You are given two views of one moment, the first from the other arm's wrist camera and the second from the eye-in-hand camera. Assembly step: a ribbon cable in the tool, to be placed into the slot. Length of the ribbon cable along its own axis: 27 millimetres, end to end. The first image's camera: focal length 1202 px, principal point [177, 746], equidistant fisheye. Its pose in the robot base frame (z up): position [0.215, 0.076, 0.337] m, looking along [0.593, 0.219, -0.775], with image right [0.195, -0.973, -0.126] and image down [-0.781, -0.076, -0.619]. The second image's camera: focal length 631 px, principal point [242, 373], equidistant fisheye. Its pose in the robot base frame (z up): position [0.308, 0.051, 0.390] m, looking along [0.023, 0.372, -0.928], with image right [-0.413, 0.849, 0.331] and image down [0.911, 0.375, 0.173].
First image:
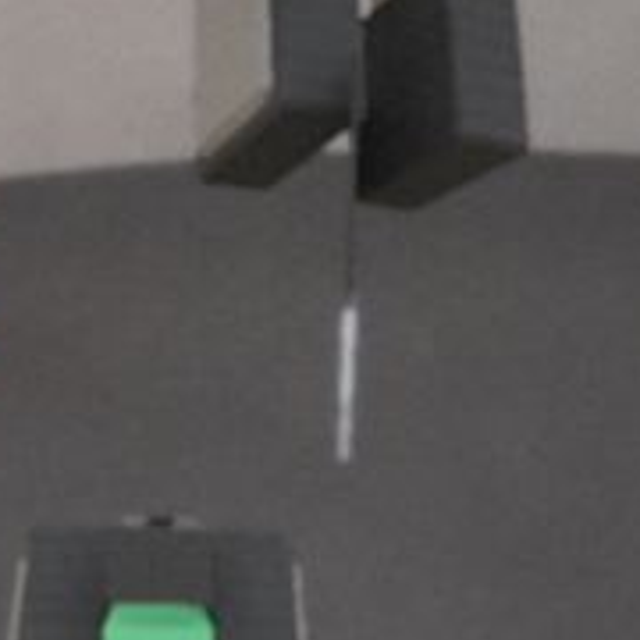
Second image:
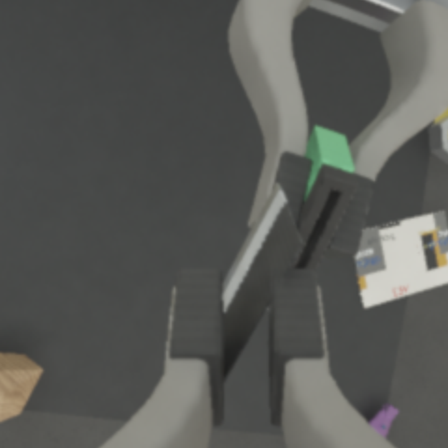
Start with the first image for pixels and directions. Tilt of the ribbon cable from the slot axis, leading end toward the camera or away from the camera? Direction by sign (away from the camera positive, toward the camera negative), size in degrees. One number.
12
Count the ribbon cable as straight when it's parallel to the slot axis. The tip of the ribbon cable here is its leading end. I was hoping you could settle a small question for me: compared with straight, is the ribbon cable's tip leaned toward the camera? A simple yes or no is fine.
No
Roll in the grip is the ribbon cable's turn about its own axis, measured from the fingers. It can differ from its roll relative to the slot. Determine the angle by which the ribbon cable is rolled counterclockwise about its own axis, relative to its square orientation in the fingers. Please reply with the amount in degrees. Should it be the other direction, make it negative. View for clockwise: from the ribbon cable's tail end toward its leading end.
-27
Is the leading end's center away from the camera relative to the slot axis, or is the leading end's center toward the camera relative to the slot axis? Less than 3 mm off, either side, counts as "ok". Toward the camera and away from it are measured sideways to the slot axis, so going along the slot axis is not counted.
ok
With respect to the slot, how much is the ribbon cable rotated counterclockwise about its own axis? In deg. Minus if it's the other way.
-9
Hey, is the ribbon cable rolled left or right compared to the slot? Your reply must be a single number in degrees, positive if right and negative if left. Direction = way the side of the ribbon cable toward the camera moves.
-9
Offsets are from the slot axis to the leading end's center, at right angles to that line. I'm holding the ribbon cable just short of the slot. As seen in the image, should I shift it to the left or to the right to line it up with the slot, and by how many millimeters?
To the left, 14 mm
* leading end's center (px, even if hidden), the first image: [345, 428]
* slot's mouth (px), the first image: [161, 521]
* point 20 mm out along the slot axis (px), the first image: [168, 269]
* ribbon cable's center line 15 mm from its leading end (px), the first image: [351, 236]
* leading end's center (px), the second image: [242, 250]
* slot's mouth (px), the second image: [307, 251]
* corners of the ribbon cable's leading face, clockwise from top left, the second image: [274, 185], [278, 187], [212, 309], [209, 308]
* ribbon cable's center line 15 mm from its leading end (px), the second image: [249, 287]
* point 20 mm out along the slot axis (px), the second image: [315, 317]
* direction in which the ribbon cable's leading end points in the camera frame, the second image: [-0.07, -0.57, 0.82]
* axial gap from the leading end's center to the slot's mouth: 8 mm
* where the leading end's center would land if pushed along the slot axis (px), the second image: [243, 227]
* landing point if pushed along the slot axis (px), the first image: [341, 528]
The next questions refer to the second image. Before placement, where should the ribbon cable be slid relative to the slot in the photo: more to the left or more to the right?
It should be slid more to the right.
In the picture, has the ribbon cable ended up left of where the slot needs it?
Yes
